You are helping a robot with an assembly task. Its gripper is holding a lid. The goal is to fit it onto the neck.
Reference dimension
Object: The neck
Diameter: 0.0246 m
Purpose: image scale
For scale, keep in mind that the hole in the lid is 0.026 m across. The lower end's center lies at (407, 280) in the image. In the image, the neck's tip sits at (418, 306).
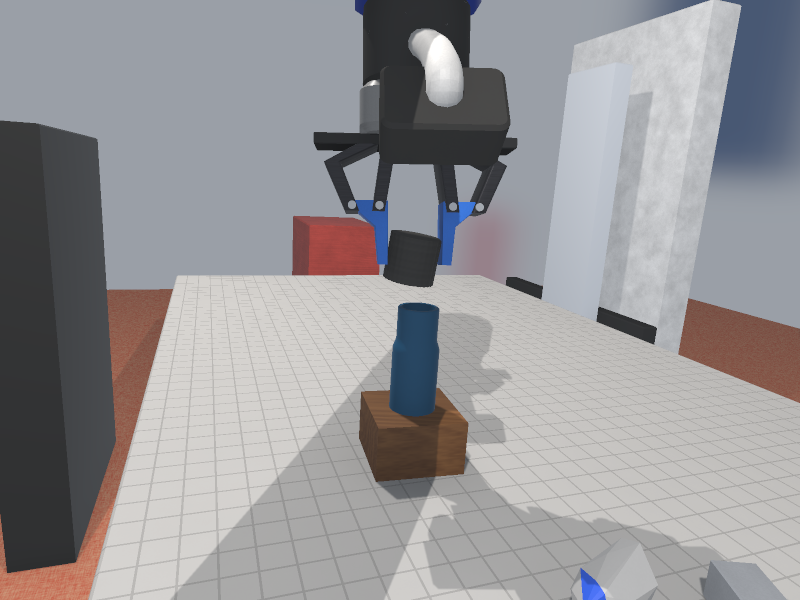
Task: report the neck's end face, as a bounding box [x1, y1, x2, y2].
[399, 302, 438, 311]
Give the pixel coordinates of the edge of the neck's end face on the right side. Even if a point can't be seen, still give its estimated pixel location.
(438, 308)
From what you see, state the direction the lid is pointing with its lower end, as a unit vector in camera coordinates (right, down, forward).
[-0.19, 0.95, 0.24]
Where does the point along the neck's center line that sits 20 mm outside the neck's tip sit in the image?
(421, 273)
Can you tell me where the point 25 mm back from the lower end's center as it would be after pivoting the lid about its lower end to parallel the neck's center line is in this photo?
(410, 237)
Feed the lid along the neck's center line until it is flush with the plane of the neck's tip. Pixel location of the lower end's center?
(406, 306)
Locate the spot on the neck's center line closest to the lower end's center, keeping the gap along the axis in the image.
(420, 280)
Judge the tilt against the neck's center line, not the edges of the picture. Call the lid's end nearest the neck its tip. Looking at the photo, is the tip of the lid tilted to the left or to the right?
To the left.
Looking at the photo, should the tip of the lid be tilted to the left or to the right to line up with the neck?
To the right.
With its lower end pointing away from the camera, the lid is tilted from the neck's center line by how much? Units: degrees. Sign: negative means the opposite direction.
1.3
